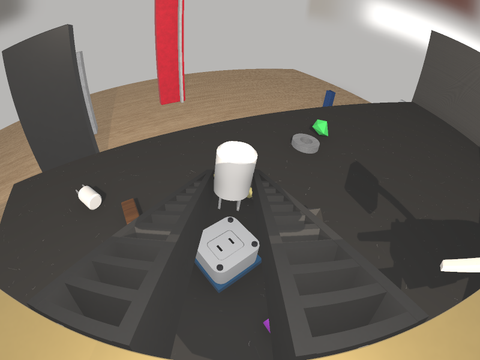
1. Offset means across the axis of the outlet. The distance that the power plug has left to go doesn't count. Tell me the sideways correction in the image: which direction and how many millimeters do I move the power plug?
Left, 1.3 mm
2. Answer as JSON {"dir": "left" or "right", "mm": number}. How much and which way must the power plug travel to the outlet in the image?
{"dir": "left", "mm": 1.3}
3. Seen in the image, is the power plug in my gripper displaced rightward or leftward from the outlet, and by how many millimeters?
Rightward, 1.3 mm
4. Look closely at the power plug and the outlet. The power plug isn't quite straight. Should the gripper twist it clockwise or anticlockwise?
anticlockwise
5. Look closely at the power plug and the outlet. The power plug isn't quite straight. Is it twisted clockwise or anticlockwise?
clockwise
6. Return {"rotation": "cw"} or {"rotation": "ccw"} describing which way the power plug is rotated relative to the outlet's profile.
{"rotation": "cw"}
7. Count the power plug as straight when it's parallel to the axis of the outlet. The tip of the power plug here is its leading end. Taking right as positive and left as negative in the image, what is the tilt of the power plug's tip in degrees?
-4.4°
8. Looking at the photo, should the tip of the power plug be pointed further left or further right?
It should be pointed further right.
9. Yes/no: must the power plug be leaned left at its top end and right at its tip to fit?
yes
